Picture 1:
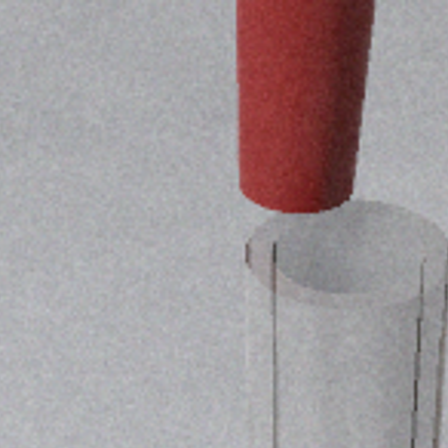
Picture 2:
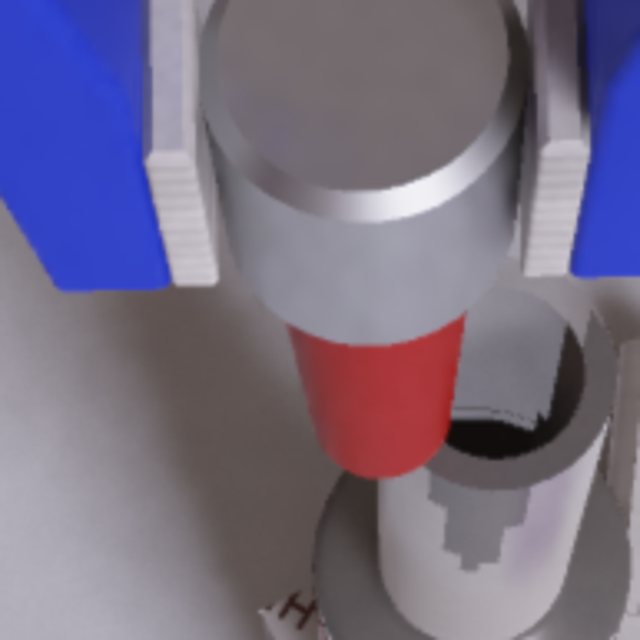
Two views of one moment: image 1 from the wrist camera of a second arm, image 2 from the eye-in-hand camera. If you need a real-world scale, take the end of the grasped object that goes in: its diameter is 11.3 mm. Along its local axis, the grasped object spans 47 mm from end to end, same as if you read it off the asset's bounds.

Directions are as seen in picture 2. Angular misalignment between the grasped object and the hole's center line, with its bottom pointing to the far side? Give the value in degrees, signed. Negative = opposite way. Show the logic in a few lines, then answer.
Bottom at (381,411)
30 mm back along its center line: (370,211)
If it were straight, that would be at (378,235)
The difference has a component of 23.1 px to the far side
At about 17.86 px/mm, that's 23.1 / 17.86 = 1.3 mm
Its top leans asin(1.3 / 30) = 2° that way, so its bottom points to the near side
So: -2
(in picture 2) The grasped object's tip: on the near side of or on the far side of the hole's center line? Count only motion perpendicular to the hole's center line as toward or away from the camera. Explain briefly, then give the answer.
Picture 2: bottom at (381,411), hole at (496,372)
Picture 1: bottom at (296,184), hole at (348,252)
Let g be the gap along the axis, d the offset away from picture 2's camera, and s the offset to the right in picture 2
s ≈ -7.5 mm
In picture 2 it looks -3.4 mm out along the axis: 0.33 g + 0.94 d + 0.07 s = -3.4
In picture 1 it looks 5.2 mm out along the axis: 0.86 g + 0.04 d - 0.52 s = 5.2
Solving: g = 1.7 mm, d = -3.6 mm
So: Near side
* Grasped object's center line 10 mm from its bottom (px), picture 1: (302,66)
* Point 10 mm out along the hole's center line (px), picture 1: (351,134)
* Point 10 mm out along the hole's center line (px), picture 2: (503,319)
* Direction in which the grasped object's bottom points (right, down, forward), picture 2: [0.02, 0.17, 0.98]
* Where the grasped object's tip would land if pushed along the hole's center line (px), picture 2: (381,419)
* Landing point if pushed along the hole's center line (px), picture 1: (296,204)
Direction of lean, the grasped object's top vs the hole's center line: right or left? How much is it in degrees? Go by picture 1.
Right, 2°
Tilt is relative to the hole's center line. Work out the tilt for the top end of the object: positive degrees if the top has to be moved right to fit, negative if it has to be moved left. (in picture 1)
-2°
